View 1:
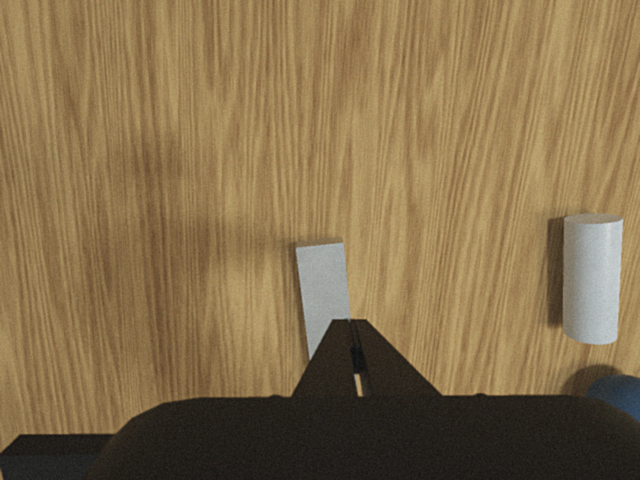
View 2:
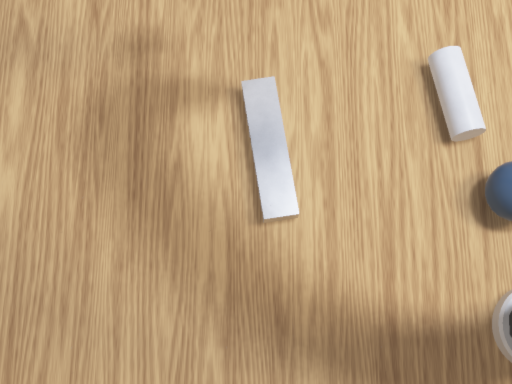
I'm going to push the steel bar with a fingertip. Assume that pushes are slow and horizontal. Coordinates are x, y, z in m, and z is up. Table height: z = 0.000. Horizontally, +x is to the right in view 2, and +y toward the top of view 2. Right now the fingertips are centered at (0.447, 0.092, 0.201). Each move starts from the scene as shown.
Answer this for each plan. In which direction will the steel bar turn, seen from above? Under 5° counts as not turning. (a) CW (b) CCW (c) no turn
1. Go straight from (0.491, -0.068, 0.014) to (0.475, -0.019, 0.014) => c
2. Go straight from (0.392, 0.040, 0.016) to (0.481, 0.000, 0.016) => a
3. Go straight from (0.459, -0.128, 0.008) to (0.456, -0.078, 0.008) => c
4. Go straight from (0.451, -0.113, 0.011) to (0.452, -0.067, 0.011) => c
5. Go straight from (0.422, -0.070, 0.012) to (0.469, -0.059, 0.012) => b
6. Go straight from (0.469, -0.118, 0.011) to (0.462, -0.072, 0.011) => c
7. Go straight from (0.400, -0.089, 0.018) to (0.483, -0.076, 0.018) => b
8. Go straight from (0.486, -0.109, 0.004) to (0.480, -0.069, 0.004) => c
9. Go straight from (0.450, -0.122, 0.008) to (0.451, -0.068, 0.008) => c
